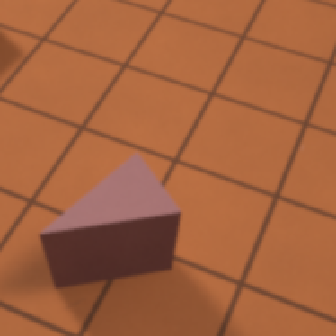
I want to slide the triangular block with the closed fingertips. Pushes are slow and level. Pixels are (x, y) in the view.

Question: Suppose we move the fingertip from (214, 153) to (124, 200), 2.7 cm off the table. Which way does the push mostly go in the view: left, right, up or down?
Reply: left

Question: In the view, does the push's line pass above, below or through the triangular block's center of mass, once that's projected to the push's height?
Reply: Above it

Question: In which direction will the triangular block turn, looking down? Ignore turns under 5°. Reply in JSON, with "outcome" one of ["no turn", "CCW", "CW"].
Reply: {"outcome": "CCW"}
